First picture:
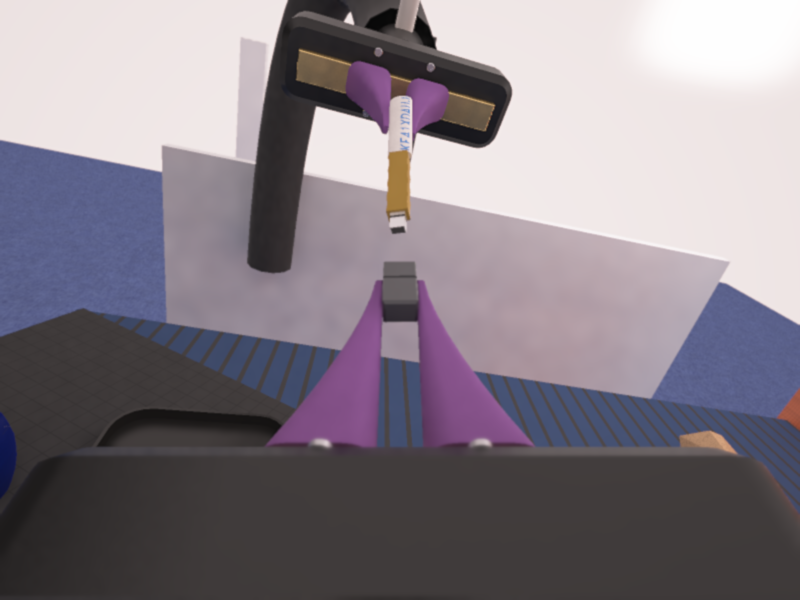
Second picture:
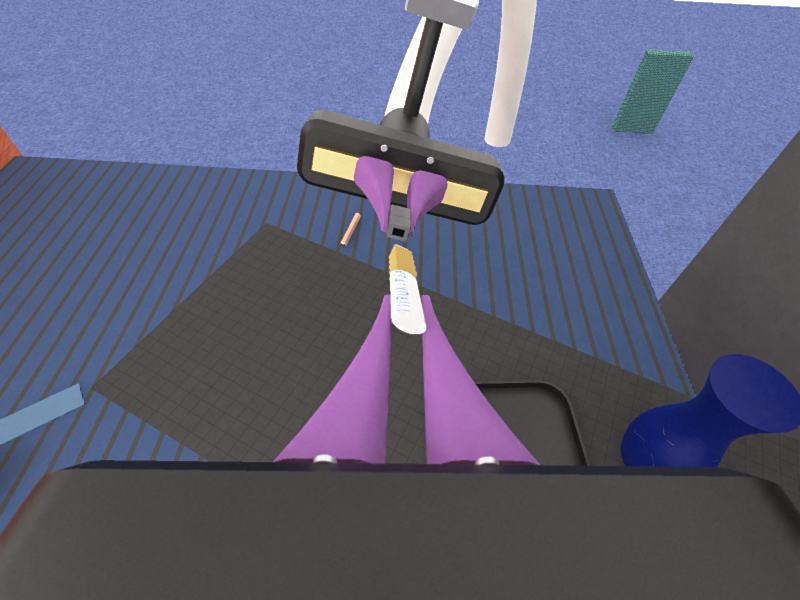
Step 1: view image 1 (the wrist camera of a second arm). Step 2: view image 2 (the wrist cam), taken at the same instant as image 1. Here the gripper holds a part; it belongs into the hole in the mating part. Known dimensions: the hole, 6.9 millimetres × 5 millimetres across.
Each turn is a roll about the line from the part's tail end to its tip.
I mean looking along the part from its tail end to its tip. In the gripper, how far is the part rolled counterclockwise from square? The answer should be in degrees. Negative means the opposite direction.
-25

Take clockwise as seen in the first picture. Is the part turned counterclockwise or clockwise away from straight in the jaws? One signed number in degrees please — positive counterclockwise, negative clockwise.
25
